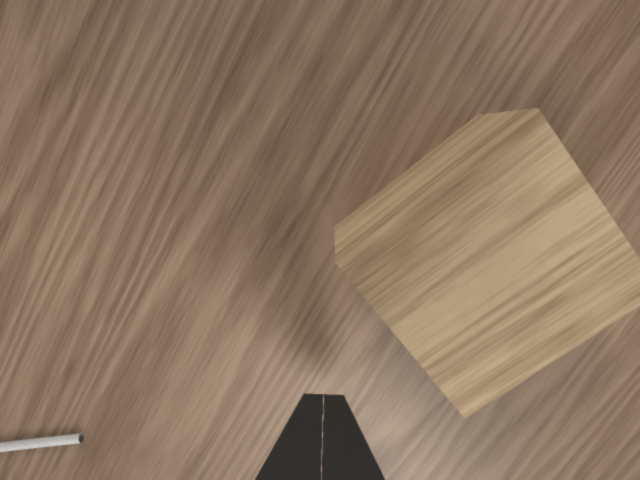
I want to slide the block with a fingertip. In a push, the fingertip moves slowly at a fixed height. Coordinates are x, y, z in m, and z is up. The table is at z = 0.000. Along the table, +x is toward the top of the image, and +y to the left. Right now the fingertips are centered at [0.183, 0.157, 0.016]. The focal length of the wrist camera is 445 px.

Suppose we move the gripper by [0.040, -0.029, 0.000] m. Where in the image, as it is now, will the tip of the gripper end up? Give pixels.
[427, 286]

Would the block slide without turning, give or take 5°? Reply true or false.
true
